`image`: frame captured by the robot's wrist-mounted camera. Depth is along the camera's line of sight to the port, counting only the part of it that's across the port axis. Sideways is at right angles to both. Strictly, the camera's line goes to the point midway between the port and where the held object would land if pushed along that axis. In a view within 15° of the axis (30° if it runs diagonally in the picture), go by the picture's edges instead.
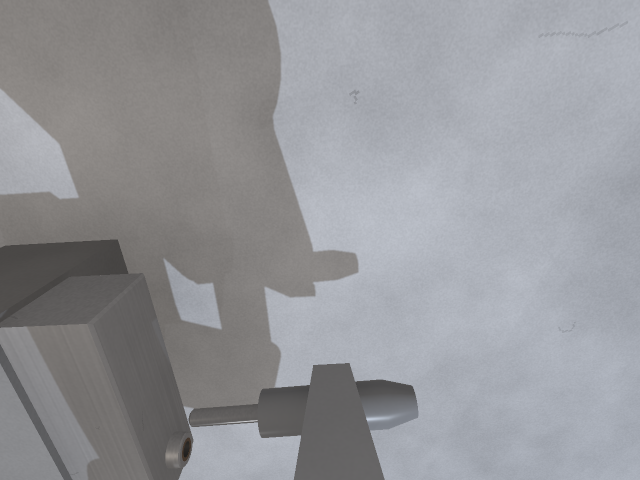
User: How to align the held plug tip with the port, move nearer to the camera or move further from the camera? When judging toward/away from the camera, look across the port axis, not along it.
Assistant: Further
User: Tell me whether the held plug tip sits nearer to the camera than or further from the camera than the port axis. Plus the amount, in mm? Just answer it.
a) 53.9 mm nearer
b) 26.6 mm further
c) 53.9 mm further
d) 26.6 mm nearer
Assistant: d
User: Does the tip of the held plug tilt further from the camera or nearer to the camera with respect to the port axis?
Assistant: Further
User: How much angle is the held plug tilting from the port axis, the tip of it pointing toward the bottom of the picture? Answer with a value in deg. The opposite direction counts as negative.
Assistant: 2
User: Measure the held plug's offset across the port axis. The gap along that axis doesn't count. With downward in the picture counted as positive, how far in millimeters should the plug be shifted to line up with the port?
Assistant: +7.3 mm
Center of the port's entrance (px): (186, 449)
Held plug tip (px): (191, 418)
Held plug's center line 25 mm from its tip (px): (291, 410)
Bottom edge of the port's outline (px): (185, 457)
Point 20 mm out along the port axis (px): (251, 447)
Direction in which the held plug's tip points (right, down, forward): [-0.99, 0.11, 0.06]
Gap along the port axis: 10.9 mm
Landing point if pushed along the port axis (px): (147, 419)
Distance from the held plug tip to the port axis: 27.6 mm
